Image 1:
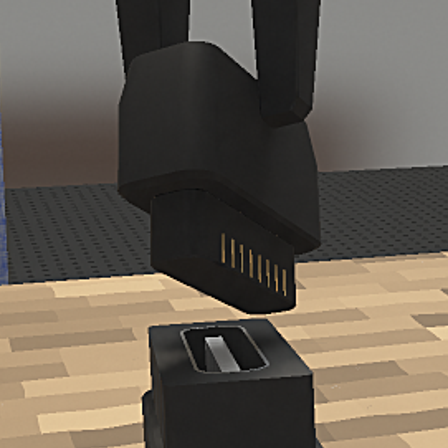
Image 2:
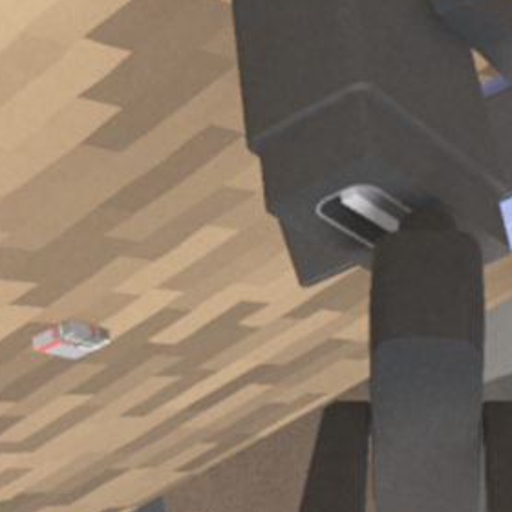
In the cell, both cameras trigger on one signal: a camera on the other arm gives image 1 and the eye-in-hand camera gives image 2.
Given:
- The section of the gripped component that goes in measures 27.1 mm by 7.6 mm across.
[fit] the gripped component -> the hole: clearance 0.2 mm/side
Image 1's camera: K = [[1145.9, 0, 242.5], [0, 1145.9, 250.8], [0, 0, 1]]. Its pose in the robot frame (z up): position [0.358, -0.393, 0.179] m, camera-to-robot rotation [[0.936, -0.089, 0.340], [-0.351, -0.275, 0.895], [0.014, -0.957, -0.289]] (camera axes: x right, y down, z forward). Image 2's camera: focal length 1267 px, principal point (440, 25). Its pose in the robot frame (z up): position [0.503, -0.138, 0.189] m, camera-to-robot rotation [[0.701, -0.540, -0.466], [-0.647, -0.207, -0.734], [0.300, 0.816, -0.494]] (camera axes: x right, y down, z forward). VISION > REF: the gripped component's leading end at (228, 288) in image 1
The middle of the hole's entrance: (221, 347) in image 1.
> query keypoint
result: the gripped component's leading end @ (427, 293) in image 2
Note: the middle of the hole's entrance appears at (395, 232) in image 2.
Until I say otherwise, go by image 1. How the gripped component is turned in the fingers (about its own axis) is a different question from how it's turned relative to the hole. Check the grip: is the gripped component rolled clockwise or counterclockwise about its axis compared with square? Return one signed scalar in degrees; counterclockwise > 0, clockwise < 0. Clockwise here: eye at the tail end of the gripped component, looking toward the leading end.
0.0

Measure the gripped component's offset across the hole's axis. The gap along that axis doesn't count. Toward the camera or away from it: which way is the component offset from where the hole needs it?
Toward

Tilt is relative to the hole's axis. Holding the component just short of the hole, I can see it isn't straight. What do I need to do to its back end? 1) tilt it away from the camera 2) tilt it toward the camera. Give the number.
2

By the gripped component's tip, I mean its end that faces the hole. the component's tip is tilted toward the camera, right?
yes

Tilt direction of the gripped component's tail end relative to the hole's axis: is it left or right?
Right

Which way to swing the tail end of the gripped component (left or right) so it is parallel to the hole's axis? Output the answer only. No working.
Left

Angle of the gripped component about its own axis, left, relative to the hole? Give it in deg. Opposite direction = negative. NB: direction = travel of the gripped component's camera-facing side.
34.4
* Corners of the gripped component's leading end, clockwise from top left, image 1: (142, 265), (199, 254), (302, 309), (251, 317)
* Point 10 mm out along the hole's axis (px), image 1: (217, 269)
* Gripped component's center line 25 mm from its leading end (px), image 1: (224, 104)
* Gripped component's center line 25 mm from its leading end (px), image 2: (426, 434)
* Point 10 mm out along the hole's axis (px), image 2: (408, 299)
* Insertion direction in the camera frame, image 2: [-0.18, -0.77, 0.62]
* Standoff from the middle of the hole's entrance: 0.82 cm
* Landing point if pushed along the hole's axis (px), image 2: (416, 240)
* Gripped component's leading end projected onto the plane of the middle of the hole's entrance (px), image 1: (231, 353)

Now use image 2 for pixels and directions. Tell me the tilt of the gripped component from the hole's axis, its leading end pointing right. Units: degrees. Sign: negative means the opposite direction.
7.5

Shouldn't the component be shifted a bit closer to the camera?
Yes

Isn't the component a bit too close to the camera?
No

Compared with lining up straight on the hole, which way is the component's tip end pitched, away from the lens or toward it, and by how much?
Away from the lens, 24.7°
